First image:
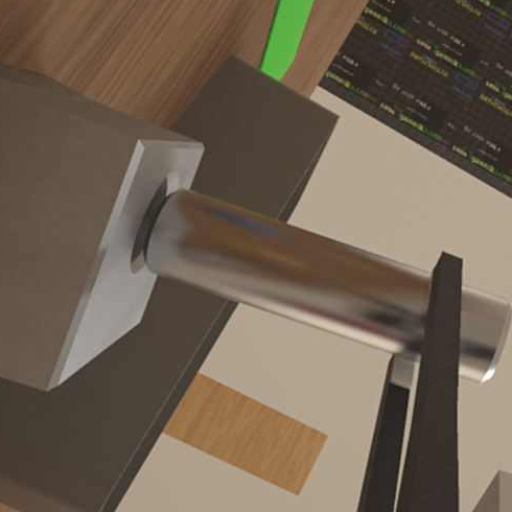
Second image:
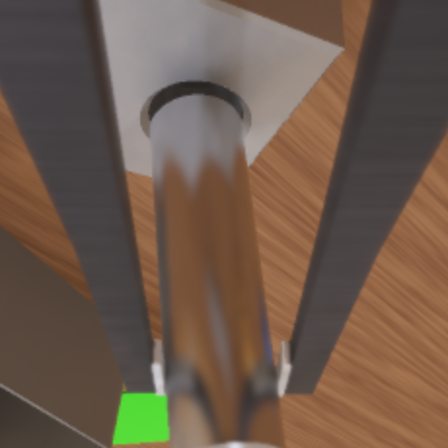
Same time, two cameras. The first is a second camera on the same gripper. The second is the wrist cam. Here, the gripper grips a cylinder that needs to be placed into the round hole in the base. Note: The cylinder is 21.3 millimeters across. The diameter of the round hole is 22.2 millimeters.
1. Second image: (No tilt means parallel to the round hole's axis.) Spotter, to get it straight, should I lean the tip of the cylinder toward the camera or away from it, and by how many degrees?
Toward the camera, 5°

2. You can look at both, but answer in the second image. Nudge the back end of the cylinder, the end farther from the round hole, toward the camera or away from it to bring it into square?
Away from it

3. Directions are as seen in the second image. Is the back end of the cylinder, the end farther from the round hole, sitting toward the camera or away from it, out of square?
Toward the camera

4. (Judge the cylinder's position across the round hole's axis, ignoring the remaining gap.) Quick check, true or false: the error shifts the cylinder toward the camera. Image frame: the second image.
True

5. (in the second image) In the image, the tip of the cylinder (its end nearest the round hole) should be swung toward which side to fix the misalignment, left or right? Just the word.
right
